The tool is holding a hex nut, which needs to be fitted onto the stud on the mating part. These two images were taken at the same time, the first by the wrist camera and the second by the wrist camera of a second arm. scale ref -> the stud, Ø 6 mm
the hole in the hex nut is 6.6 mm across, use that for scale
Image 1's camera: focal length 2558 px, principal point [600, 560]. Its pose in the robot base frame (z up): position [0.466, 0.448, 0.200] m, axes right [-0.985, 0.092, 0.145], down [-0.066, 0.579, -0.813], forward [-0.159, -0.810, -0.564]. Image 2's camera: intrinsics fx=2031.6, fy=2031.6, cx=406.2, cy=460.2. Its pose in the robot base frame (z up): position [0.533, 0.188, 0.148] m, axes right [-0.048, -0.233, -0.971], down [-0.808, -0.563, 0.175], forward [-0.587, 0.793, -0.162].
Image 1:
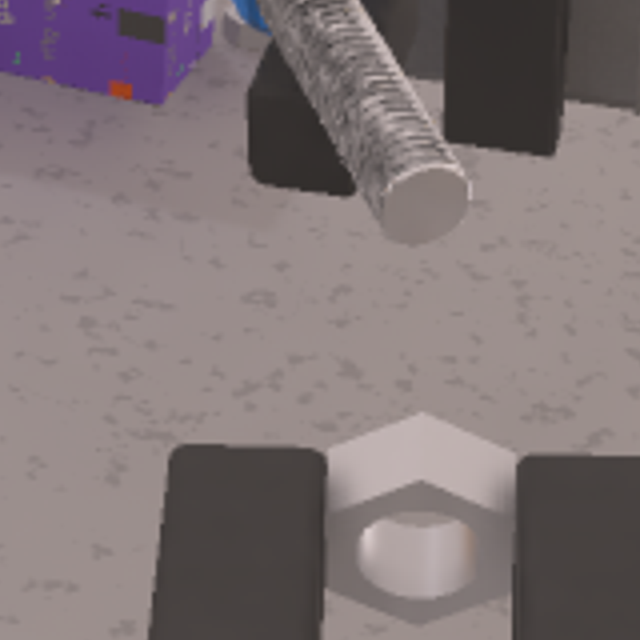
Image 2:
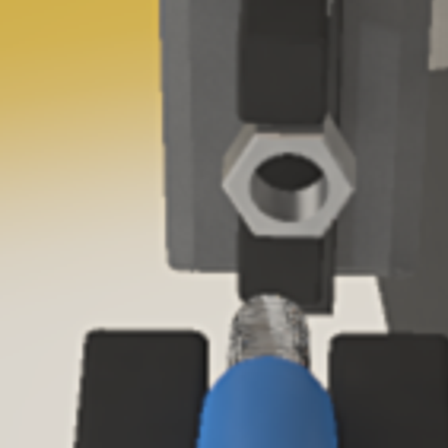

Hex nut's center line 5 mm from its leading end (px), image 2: [290, 158]
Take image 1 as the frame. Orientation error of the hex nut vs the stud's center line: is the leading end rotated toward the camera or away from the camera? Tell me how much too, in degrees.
7 degrees away
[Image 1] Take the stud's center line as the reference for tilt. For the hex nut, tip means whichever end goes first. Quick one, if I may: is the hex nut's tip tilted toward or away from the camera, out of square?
Away
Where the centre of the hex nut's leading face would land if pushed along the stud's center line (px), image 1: [300, 253]
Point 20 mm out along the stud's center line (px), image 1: [556, 430]
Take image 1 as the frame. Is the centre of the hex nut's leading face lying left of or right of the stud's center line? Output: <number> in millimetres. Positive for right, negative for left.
-7.6
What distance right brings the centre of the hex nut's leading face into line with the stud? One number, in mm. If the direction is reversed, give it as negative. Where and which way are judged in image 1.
+7.6
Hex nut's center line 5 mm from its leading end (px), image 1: [419, 554]
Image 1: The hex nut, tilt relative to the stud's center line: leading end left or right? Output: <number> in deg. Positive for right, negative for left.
+20
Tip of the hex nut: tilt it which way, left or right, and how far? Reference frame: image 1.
20° to the left
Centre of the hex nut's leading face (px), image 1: [421, 484]
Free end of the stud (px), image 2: [269, 332]
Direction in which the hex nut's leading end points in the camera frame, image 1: [-0.03, -0.73, 0.68]
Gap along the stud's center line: 20.1 mm
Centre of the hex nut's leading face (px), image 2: [289, 188]
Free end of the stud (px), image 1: [425, 206]
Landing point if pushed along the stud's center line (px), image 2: [290, 231]
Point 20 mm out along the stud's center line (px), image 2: [269, 278]
